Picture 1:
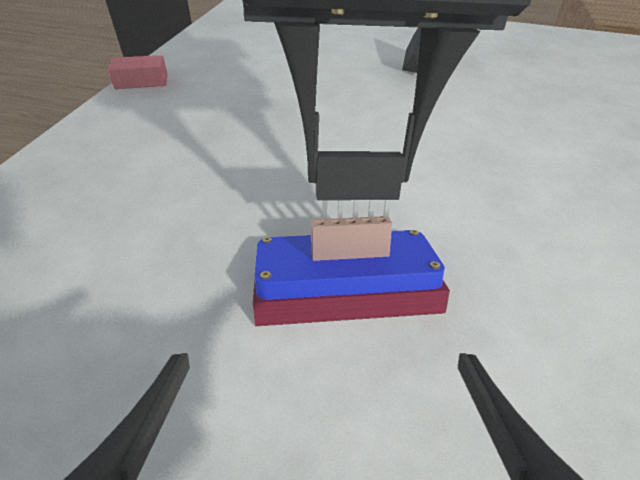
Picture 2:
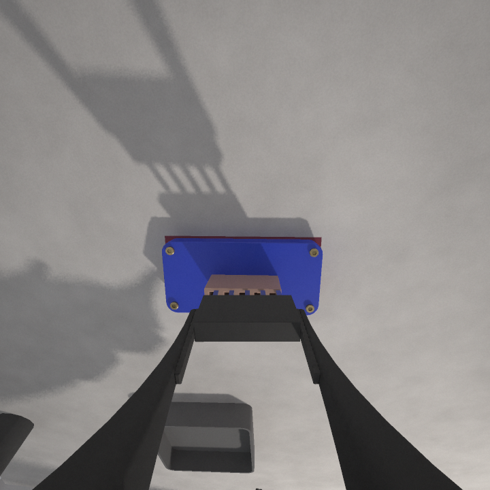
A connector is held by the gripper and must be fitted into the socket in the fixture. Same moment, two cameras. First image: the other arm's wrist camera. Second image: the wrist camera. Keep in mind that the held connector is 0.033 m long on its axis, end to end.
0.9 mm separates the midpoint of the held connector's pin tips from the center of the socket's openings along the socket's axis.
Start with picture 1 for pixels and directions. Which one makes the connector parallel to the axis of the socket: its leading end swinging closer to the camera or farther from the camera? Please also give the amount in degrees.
1° closer
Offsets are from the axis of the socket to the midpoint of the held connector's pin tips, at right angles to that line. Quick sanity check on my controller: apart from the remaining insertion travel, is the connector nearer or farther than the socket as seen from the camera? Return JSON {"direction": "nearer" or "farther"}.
{"direction": "farther"}
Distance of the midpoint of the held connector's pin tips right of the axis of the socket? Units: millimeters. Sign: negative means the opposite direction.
2
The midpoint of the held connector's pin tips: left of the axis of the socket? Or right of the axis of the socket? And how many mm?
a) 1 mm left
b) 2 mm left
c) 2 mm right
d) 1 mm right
c
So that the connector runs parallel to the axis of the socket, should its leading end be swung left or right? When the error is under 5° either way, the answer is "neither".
neither
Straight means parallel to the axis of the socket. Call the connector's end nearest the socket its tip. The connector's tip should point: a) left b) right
b
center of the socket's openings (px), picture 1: (351, 221)
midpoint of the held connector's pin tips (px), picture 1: (355, 217)
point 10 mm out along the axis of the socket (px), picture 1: (351, 203)
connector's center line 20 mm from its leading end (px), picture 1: (358, 180)
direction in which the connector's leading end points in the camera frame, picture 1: [-0.04, 0.87, 0.50]
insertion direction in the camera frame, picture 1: [0.00, 0.88, 0.48]
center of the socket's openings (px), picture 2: (242, 296)
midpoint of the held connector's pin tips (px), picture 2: (247, 292)
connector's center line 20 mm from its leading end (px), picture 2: (247, 313)
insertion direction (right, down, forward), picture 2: [0.04, -0.24, 0.97]
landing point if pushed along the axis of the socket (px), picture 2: (247, 291)
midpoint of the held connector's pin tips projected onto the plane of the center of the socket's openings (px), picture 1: (355, 218)
